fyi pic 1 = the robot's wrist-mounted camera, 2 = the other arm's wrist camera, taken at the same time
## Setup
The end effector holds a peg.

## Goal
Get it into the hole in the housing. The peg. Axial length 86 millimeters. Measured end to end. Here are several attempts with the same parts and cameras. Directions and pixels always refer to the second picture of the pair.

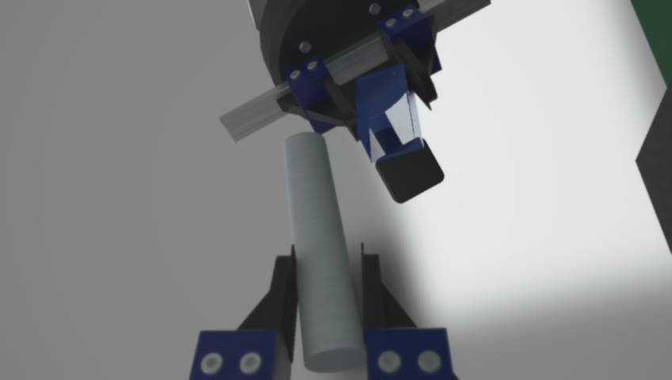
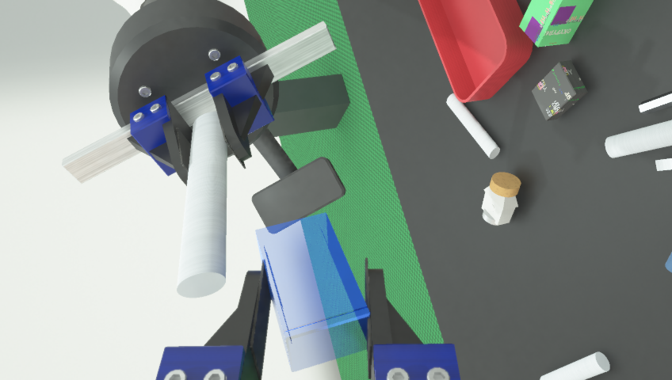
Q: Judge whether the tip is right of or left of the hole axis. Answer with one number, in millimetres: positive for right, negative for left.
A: -28.8
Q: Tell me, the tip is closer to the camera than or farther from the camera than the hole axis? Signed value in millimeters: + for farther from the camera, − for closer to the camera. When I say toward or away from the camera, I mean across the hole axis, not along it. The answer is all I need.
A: 12.0
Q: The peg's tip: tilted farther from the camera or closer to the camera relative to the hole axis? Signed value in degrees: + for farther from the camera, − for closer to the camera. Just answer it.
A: -1
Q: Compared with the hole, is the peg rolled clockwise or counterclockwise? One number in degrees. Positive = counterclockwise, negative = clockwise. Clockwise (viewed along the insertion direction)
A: -19

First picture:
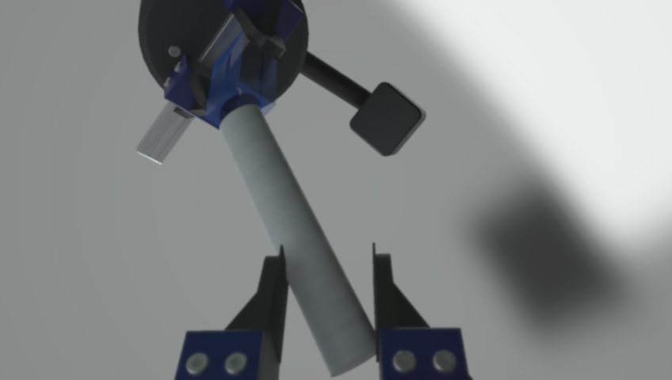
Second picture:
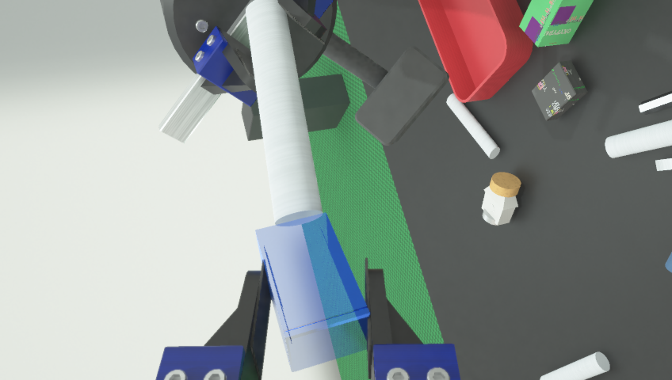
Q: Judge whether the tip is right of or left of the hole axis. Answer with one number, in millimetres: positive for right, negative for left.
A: 3.6
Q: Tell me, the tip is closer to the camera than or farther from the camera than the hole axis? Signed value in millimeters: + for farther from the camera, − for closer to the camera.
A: 2.8
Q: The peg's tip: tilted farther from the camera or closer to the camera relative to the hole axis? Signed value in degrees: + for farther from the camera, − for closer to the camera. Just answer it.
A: 22
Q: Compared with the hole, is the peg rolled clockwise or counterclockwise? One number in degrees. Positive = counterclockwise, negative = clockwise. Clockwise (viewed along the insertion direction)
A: -20
